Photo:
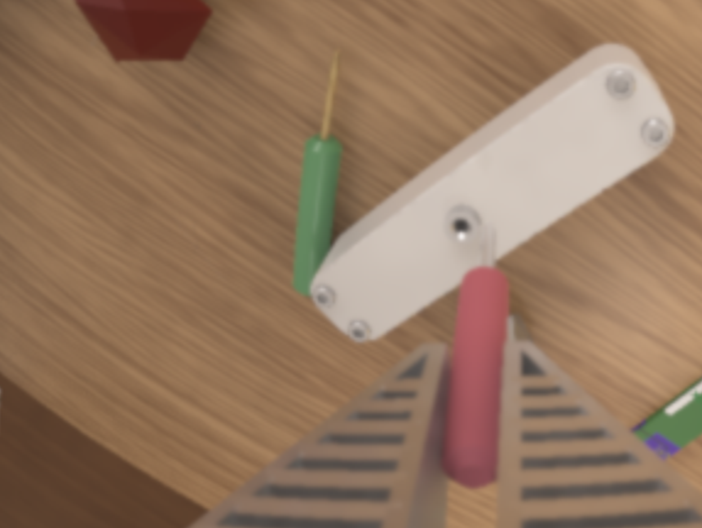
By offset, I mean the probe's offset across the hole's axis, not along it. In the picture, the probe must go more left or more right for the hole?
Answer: More left
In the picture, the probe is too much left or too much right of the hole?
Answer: Too much right
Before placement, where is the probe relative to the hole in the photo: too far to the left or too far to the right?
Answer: It's too far to the right.
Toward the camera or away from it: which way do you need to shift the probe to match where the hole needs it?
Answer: Away
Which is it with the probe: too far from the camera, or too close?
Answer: Too close to the camera, 6.9 mm.
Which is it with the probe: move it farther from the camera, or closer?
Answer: Move it farther from the camera, 6.9 mm.
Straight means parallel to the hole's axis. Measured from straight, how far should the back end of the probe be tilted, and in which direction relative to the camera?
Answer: 1.6°, toward the camera
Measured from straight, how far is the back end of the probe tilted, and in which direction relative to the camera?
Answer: 1.6°, away from the camera
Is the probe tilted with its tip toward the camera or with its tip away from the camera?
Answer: It's tilted 1.6° with its tip toward the camera.
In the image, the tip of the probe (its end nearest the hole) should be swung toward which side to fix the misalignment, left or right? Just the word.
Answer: right
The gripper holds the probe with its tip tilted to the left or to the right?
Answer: The tip is tilted to the left.
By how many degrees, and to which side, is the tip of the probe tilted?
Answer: 4.2° to the left
